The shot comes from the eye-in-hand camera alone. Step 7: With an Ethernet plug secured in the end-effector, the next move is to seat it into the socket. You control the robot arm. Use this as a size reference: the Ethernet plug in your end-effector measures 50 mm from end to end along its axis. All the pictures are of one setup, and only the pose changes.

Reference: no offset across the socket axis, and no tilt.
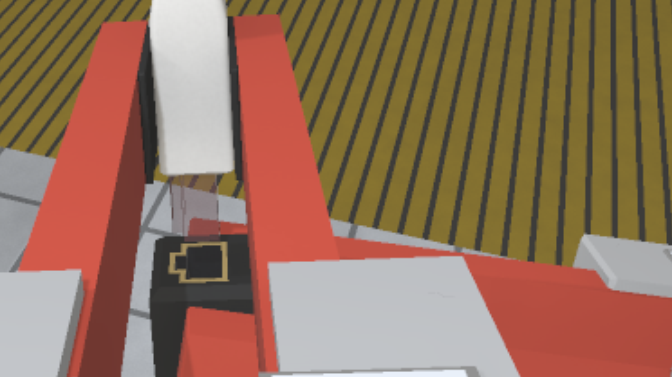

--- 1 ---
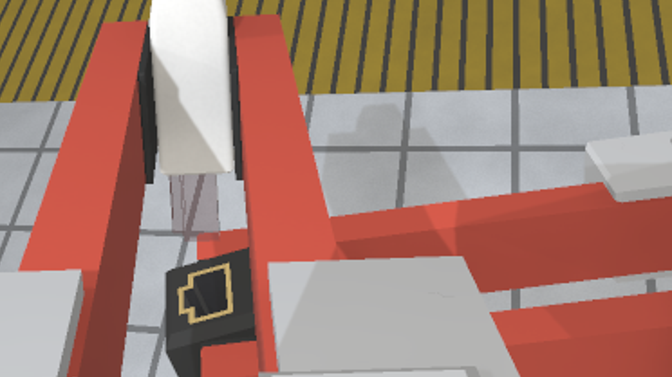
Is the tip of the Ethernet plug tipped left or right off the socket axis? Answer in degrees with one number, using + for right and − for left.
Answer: -18
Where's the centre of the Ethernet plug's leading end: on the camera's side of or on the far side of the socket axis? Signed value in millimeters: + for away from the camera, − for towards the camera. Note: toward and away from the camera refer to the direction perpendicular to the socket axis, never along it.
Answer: -2
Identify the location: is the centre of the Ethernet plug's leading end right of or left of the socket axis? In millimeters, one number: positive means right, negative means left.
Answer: 4

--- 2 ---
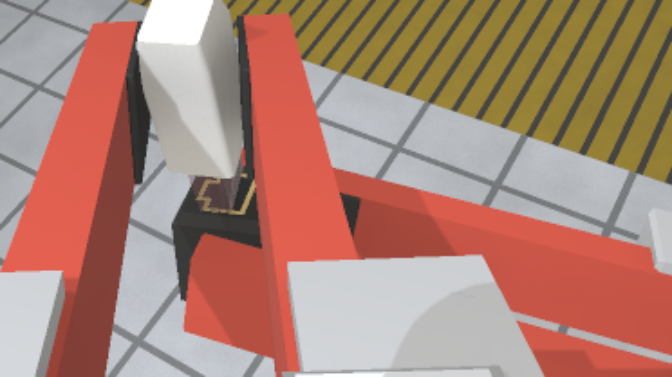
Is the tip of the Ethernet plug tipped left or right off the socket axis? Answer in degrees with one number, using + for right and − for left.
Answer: 5
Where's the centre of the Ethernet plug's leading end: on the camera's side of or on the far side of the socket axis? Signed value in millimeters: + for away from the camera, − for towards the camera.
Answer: -4
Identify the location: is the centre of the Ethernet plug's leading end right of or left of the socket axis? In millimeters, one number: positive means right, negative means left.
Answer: -2

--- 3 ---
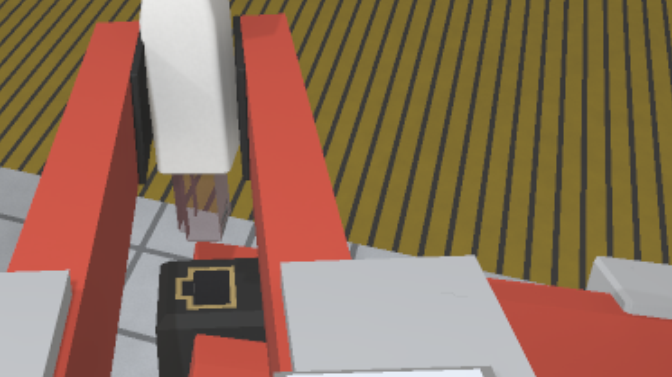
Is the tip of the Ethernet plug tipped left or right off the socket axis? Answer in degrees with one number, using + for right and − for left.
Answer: 3
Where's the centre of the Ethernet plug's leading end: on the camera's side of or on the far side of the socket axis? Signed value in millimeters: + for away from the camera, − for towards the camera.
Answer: 6
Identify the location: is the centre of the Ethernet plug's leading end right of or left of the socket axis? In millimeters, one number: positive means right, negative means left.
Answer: 0

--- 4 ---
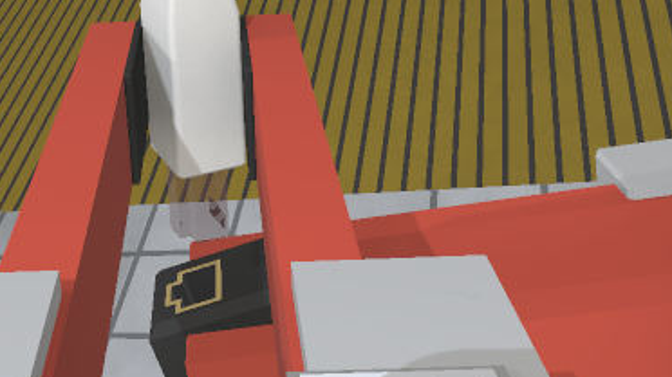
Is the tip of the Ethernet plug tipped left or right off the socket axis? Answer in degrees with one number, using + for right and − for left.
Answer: -17
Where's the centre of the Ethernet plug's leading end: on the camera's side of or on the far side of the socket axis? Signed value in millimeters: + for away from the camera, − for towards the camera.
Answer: 3
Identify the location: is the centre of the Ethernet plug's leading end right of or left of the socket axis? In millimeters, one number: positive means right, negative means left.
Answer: 5
